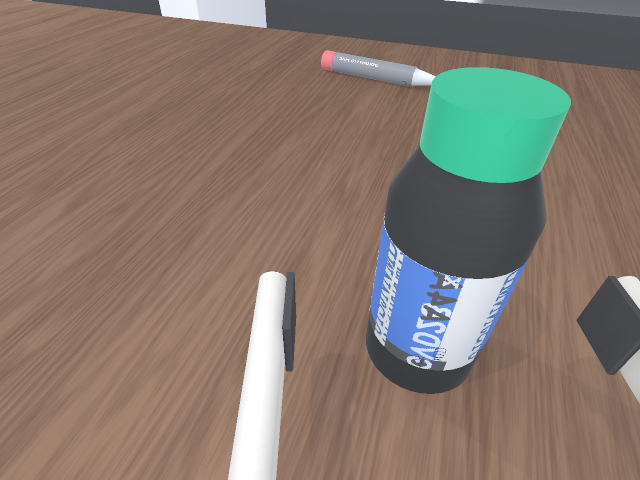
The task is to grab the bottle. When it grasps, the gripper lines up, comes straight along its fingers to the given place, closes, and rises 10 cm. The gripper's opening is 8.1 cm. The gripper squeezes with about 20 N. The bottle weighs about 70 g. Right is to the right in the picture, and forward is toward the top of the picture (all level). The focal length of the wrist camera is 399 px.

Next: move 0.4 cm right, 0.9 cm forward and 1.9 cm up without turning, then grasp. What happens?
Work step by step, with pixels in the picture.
Open fingertips: (309, 219) and (620, 223)
Their height above the table: 6.1 cm
Way in: clear.
The fingers overlap it by 1.6 cm from their tips.
Width at the pads: 3.7 cm
Once gripped, the pads press on it about 15° from head-on.
Weight: about 70 g
Center of mass: (444, 262)
The pads can hold that.
Answer: It's held firmly, and lifts cleanly.

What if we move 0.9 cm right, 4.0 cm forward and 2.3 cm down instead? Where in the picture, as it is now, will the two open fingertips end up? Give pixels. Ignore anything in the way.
(325, 254) and (533, 257)

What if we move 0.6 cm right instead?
(315, 295) and (610, 298)

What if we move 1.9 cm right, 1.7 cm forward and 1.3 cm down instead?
(356, 280) and (603, 283)

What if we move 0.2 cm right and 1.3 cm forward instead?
(303, 261) and (574, 265)

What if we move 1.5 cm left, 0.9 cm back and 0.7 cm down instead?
(237, 337) and (539, 340)

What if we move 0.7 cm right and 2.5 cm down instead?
(319, 346) and (574, 349)
